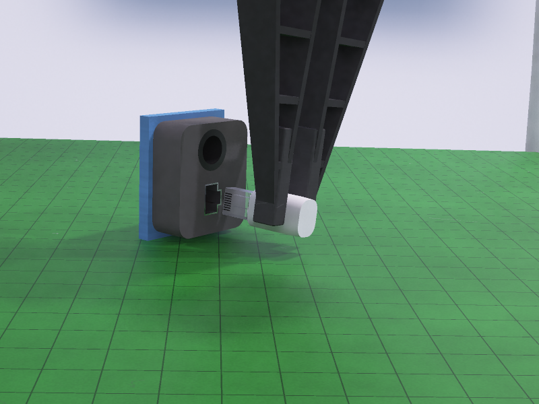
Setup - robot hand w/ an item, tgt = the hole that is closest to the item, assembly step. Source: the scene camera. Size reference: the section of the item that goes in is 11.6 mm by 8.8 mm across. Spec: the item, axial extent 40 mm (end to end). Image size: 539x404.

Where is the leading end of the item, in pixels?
(228, 200)

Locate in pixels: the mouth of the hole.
(211, 199)

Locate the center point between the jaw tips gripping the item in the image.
(283, 221)

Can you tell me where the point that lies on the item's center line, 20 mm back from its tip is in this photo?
(266, 209)

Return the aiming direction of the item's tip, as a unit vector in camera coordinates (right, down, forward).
[-0.83, -0.18, 0.53]

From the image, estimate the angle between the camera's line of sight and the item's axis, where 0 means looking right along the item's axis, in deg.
55

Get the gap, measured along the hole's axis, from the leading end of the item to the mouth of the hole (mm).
6

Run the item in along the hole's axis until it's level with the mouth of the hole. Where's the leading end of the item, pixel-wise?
(217, 198)

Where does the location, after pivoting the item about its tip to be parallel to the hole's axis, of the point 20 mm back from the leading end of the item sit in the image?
(264, 207)

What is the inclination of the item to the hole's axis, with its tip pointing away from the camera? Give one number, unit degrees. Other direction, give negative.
-6

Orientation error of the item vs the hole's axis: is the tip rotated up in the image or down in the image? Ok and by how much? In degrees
1° up

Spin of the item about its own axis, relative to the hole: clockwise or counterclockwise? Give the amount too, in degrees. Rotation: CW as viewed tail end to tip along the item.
6° clockwise

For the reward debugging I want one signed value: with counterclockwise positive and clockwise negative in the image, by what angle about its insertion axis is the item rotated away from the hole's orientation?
-6°

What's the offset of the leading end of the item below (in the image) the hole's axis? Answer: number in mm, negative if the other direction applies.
-1

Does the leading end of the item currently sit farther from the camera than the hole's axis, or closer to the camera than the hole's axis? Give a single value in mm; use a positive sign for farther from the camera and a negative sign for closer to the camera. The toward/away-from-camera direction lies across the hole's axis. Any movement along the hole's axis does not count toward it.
4
